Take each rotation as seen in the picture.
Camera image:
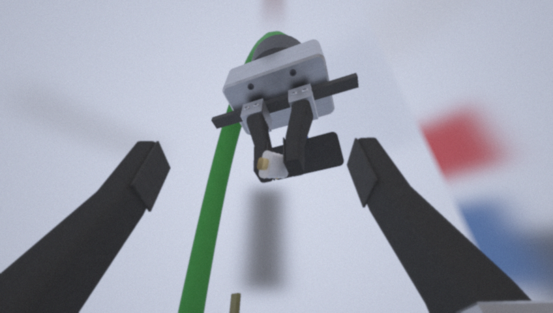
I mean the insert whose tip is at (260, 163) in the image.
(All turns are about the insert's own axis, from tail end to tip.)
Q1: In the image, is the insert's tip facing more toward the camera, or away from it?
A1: Toward

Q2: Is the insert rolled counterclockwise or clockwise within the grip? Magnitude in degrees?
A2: 25° clockwise

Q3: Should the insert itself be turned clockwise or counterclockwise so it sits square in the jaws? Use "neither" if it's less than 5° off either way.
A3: Counterclockwise
